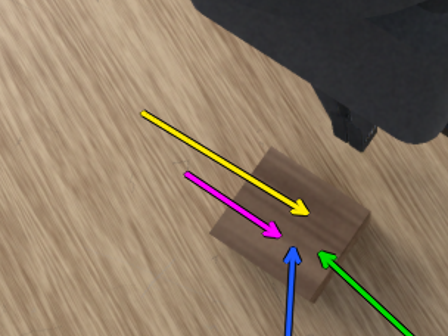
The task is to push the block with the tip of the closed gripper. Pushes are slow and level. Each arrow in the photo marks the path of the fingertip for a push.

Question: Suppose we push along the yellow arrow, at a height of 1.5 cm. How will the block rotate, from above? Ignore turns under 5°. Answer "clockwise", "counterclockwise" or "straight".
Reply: clockwise

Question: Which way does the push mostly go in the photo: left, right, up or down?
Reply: right

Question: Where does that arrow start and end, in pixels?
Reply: From (143, 113) to (306, 212)
